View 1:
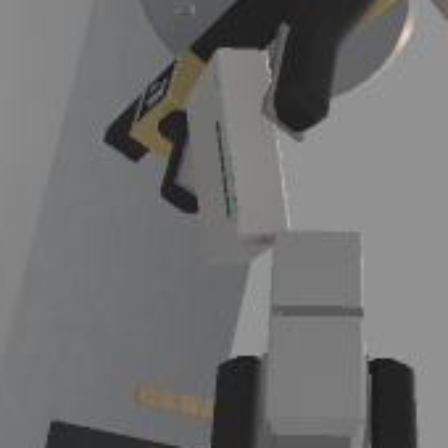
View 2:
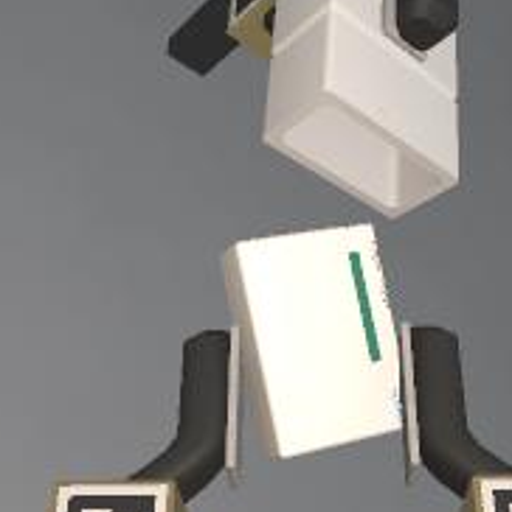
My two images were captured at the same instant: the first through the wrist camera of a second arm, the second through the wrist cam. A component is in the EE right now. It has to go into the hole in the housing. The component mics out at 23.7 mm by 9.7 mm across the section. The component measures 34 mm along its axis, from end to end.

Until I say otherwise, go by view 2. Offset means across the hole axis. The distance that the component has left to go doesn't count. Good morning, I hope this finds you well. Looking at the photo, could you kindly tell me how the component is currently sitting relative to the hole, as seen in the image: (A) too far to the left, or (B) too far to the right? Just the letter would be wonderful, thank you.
A
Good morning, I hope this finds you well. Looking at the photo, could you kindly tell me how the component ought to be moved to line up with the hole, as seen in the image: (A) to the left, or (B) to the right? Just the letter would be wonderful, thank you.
B
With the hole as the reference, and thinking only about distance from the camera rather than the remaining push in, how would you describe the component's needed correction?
Closer to the camera
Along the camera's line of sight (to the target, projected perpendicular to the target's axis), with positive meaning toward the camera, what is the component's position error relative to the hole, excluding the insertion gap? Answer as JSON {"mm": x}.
{"mm": -9.4}
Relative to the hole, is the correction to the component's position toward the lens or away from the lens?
Toward the lens
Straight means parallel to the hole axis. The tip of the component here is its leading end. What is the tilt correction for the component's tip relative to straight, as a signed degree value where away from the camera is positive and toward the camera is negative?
+26°
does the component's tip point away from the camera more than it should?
no
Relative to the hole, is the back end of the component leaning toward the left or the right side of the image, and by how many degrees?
Toward the right side, 15 degrees
